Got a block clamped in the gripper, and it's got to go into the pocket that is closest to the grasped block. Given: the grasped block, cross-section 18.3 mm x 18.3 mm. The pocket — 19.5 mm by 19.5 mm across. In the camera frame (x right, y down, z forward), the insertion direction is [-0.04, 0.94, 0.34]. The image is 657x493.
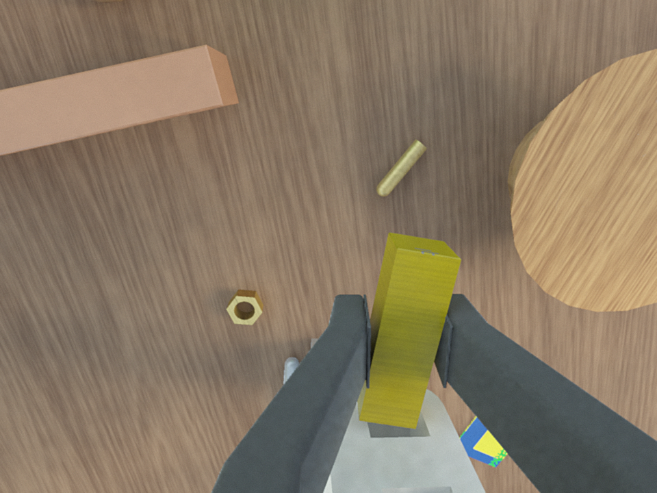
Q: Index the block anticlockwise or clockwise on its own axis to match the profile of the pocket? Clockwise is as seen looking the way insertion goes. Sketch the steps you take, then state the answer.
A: Across its tip, its midline runs from (357, 402) to (410, 410)
Matched to the pocket, that would run from (357, 404) to (409, 409)
So it's rolled about 5° clockwise
=> anticlockwise
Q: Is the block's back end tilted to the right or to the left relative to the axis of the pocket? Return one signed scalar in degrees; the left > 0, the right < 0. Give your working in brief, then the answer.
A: Tip at (383, 406)
50 mm back along its center line: (417, 268)
If it were straight, that would be at (398, 269)
The difference has a component of 18.8 px to the right
At about 3.4 px/mm, that's 18.8 / 3.4 = 5.5 mm
Its back end leans asin(5.5 / 50) = 6° that way, so its tip points to the left
=> -6
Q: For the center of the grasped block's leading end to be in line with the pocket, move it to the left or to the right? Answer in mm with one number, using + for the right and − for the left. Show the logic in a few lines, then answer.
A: Tip at (383, 406), pocket at (394, 415)
Gap along the axis ≈ 3.4 mm
Pushed straight in, it lands at (383, 415)
Its miss has a component of 11.2 px to the left
Scale that way ≈ 3.01 px/mm
Offset = 11.2 / 3.01 = 3.7 mm
=> 3.7
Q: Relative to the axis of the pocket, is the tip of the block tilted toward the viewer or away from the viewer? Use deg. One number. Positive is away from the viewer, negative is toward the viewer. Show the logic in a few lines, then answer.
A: If it were straight, the block would be seen about 50° from end-on
It's seen about 55° from end-on
Its back end leans 55 - 50 = 5° away from the viewer, so its tip points toward the viewer
=> -5
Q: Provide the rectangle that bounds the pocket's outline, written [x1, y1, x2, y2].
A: [361, 395, 430, 438]
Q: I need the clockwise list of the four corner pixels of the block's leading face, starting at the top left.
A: (355, 386), (405, 394), (415, 429), (358, 421)
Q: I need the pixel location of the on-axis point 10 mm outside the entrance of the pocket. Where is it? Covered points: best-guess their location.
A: (397, 391)
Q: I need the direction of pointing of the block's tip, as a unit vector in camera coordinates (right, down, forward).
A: [-0.17, 0.95, 0.28]
